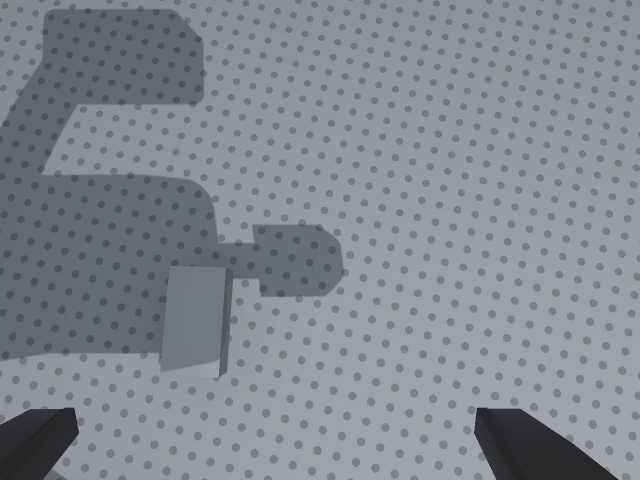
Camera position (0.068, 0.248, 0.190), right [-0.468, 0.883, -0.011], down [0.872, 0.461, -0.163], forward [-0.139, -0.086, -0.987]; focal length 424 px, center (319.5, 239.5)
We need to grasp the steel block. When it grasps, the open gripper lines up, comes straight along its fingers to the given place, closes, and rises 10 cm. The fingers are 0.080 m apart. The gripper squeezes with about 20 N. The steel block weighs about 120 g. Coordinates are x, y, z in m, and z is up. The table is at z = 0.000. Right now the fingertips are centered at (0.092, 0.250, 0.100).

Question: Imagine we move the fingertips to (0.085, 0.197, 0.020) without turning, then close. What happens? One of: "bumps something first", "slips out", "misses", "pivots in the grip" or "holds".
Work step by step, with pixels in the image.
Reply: Open fingertips: (90, 288) and (289, 288)
Their height above the table: 0.020 m
Way in: clear.
Between the pads: nothing. They close 0.004 m short of it.
Answer: misses

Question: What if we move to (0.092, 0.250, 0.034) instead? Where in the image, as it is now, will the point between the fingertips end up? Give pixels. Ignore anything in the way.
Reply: (296, 372)

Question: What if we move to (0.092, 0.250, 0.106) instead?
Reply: (271, 428)
